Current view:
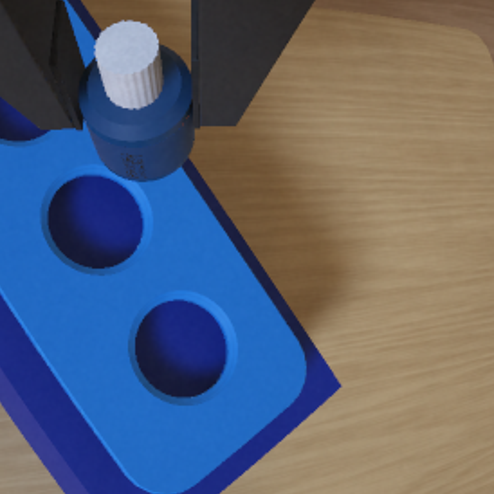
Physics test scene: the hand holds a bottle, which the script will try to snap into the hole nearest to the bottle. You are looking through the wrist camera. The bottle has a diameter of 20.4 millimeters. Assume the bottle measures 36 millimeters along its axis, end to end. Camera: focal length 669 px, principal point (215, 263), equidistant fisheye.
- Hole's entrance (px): (97, 218)
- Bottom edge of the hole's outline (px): (95, 267)
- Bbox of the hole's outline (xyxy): [48, 172, 145, 267]
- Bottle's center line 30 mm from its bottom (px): (130, 65)
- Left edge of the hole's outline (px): (48, 212)
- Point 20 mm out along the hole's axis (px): (118, 191)
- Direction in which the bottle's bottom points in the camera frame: [-0.01, 0.23, 0.97]
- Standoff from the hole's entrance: 32.1 mm
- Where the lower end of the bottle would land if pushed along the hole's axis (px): (108, 190)
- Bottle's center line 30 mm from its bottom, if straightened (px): (197, 68)
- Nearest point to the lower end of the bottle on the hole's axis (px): (133, 171)
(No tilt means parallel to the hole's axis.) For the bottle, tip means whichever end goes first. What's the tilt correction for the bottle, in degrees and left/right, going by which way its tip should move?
22° left
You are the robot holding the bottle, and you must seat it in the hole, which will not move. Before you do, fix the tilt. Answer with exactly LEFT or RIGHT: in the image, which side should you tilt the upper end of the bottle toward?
RIGHT
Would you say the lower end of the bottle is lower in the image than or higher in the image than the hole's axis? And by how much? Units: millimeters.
Higher, 7.5 mm
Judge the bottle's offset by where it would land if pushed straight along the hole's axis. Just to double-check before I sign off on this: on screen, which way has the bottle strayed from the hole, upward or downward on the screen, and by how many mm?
Upward, 7.5 mm
